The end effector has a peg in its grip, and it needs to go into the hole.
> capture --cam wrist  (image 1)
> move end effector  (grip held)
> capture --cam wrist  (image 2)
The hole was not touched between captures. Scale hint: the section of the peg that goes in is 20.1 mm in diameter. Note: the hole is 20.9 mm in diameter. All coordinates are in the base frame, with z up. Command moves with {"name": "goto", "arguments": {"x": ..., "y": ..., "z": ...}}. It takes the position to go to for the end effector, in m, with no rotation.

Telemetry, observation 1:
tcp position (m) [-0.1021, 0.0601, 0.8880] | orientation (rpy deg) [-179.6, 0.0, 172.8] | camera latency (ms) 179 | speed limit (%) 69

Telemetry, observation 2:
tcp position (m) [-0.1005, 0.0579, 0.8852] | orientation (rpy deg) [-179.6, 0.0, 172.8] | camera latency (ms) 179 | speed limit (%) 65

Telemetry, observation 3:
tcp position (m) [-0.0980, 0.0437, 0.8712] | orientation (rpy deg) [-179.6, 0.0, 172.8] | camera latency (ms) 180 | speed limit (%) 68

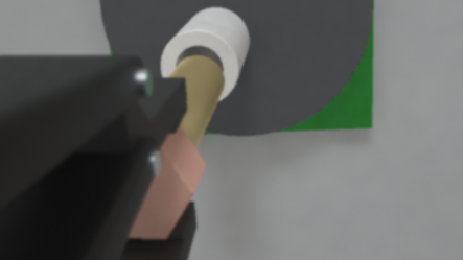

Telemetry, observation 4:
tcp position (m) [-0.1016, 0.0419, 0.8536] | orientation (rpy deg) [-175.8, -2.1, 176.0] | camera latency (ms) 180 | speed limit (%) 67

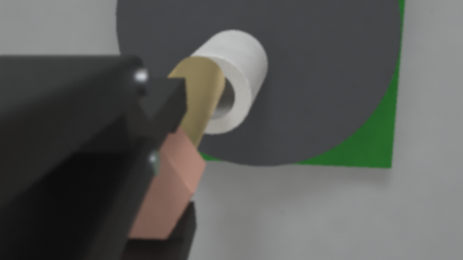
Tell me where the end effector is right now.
[-0.1016, 0.0419, 0.8536]
